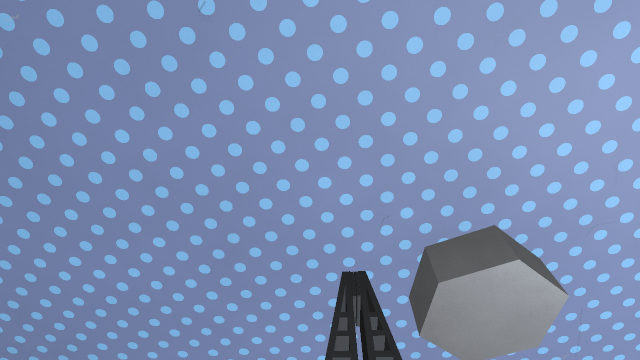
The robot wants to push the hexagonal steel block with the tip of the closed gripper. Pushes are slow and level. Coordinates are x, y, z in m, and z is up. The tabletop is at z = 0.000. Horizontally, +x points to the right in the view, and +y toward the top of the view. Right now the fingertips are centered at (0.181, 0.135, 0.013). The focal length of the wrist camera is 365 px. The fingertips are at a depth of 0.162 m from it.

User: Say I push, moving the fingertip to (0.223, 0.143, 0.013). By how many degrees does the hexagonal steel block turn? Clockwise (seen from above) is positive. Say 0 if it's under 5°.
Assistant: 10
